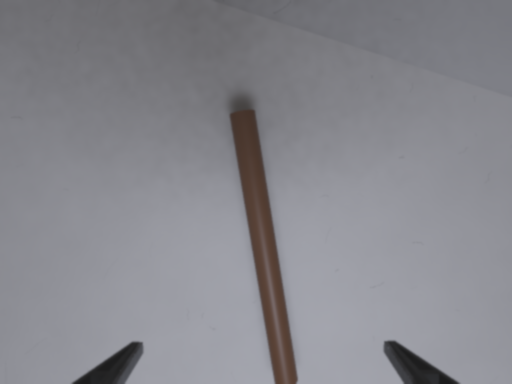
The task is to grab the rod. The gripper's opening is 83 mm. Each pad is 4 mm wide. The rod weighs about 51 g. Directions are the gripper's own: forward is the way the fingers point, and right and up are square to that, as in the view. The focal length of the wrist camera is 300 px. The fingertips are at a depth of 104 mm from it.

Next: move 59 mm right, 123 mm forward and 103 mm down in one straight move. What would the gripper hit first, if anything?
The rod
